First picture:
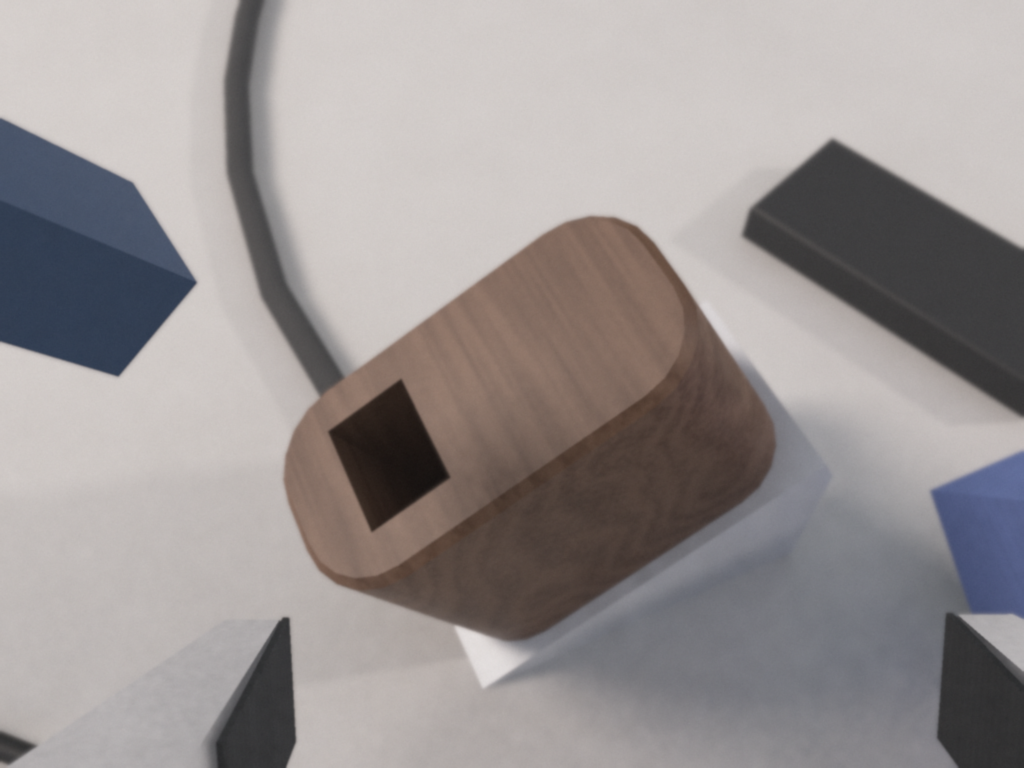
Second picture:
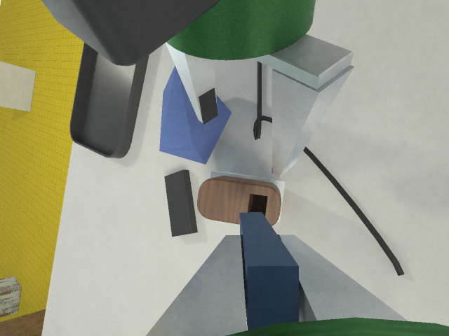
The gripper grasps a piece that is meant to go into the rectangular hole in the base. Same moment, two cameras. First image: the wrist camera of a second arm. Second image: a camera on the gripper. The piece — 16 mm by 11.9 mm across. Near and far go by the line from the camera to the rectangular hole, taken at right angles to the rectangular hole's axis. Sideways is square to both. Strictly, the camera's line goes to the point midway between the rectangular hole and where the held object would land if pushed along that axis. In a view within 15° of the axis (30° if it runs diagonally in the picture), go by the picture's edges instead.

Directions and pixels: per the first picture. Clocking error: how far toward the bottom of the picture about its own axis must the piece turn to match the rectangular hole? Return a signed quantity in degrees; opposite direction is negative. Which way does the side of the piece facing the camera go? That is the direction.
8

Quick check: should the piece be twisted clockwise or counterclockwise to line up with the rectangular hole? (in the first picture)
clockwise

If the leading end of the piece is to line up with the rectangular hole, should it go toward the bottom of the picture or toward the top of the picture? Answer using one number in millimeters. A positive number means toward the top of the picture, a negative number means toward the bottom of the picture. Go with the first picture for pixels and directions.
-2

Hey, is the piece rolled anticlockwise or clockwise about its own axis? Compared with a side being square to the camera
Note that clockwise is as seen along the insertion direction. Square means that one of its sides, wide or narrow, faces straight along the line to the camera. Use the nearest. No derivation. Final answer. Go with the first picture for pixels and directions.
clockwise

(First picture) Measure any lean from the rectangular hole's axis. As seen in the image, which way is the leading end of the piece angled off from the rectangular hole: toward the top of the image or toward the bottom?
top

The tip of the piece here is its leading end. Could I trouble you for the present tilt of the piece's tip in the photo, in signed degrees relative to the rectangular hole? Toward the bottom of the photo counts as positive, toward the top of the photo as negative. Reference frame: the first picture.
-8°

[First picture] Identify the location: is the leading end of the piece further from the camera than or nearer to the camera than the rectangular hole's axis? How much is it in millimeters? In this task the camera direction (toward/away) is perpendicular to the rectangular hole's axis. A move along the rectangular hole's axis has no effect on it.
further, 4 mm

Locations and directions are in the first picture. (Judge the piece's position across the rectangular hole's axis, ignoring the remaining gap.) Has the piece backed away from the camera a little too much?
Yes
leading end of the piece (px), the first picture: (126, 277)
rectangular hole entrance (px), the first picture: (386, 453)
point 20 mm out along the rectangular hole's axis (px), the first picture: (295, 401)
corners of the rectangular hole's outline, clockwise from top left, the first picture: (327, 431), (401, 378), (450, 477), (371, 532)
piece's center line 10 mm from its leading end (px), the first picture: (34, 240)
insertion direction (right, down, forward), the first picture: [0.42, 0.35, 0.84]
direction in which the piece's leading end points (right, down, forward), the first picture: [0.50, 0.23, 0.83]
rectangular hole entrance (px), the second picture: (257, 206)
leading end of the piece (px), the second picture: (250, 227)
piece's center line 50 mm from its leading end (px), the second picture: (258, 252)
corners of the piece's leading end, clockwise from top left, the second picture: (239, 212), (261, 212), (262, 241), (239, 242)
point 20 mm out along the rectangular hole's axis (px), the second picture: (255, 211)
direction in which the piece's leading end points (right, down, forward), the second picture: [0.01, 0.00, 1.00]
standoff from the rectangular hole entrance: 45 mm
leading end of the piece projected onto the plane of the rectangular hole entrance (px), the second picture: (256, 213)
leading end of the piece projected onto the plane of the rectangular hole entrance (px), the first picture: (373, 425)

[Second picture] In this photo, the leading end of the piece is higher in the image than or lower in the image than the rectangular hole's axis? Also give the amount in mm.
lower, 5 mm

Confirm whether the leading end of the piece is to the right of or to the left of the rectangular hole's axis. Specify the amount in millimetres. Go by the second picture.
left, 1 mm
